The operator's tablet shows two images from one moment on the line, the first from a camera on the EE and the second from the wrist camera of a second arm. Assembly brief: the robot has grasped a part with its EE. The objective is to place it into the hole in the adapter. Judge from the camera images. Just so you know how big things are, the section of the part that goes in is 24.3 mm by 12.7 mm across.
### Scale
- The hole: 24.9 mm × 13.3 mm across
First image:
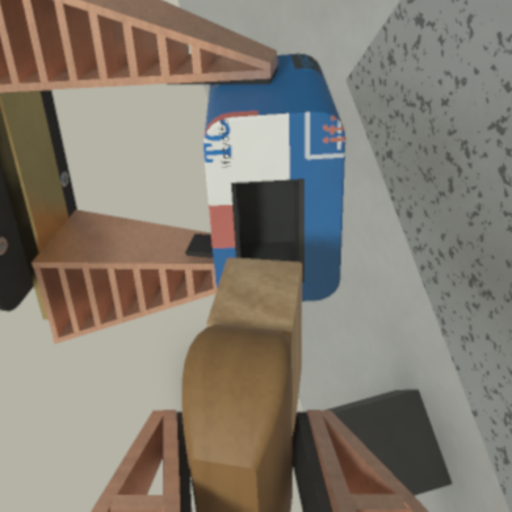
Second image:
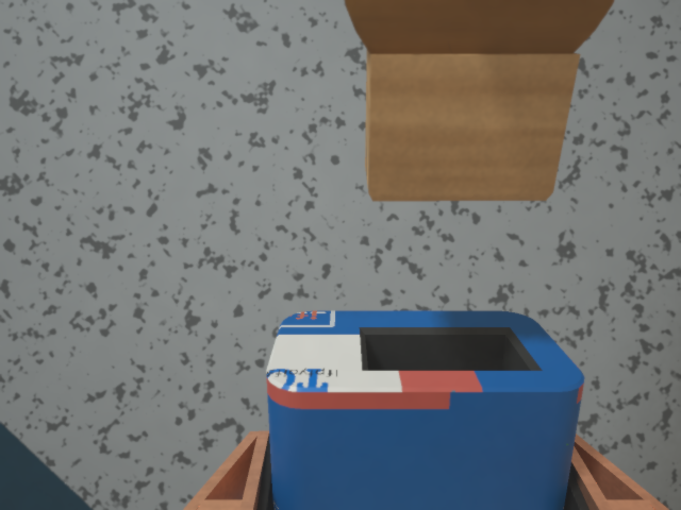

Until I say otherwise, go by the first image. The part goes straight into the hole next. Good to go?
Not yet. Swing the part's back end 10° right, pivoting on its tip. Move the part 0.002 m right and 0.001 m to the far side. Then slide it straight in.
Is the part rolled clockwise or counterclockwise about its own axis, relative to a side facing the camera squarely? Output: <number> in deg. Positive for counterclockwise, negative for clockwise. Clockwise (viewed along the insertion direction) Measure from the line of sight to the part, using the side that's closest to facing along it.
10
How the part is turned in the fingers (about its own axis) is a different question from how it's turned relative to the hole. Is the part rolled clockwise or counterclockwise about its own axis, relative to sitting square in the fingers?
Counterclockwise
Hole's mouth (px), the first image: (269, 234)
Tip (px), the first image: (266, 311)
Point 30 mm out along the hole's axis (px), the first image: (277, 327)
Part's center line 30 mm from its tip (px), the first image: (239, 448)
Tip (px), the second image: (450, 186)
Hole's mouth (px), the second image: (442, 347)
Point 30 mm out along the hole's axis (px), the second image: (454, 161)
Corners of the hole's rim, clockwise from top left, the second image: (365, 329), (506, 329), (533, 367), (368, 367)
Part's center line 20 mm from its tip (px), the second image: (465, 34)
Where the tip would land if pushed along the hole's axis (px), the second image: (440, 351)
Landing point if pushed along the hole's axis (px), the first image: (261, 231)
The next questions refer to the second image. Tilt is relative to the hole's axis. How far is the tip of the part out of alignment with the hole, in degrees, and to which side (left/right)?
2 degrees, left
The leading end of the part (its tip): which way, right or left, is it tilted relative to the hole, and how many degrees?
Left, 2°
